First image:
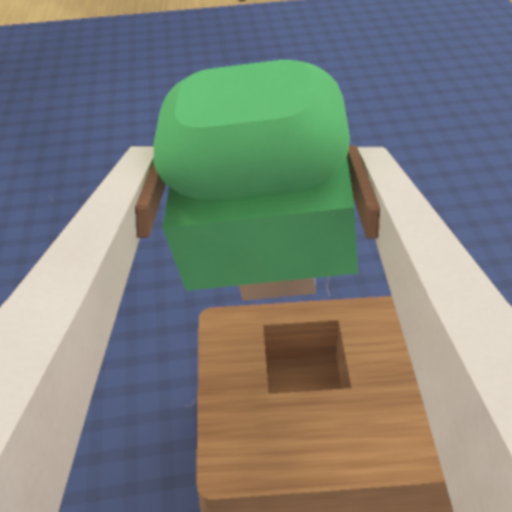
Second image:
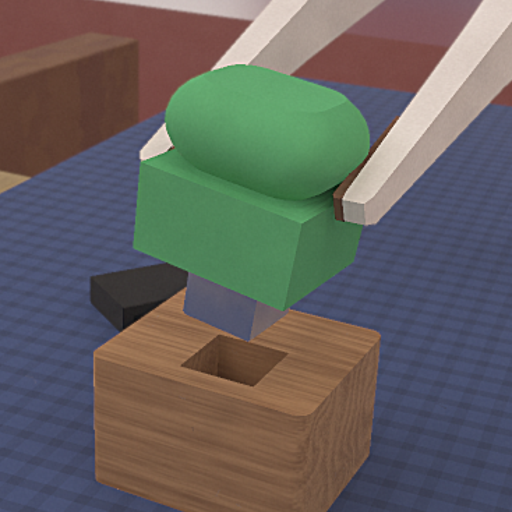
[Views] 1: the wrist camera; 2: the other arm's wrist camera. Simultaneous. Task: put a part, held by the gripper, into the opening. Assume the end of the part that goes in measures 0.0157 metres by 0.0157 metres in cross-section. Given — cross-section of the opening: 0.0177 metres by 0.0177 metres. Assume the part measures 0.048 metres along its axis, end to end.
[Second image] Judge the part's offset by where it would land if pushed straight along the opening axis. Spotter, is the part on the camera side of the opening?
Yes

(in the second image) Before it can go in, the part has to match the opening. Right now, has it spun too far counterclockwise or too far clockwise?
clockwise

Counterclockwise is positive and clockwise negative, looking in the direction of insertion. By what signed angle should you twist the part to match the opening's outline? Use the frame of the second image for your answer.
+4°

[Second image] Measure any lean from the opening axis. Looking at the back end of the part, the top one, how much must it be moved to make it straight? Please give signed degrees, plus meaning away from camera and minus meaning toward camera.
+3°

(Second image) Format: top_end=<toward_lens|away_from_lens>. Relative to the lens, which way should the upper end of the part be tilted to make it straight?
top_end=away_from_lens

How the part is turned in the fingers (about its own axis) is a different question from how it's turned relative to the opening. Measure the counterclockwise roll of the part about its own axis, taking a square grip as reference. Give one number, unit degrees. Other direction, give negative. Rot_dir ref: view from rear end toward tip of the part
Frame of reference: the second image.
0

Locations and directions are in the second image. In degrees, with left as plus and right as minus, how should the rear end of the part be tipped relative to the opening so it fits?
+7°
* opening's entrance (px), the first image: x=305, y=355
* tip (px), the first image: x=278, y=270
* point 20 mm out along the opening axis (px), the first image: x=306, y=295
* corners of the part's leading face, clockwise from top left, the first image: x=245, y=248, x=310, y=241, x=314, y=293, x=244, y=300
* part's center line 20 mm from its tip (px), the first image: x=265, y=204
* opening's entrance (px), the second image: x=235, y=359
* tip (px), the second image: x=235, y=314
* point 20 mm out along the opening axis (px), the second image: x=238, y=275
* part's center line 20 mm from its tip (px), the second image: x=251, y=225
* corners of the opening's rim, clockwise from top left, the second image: x=179, y=366, x=218, y=334, x=289, y=353, x=253, y=387
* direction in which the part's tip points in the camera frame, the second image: [-0.17, 0.89, 0.43]
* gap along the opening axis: 16 mm
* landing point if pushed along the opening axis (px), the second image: x=233, y=385
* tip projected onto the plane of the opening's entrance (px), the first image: x=279, y=318
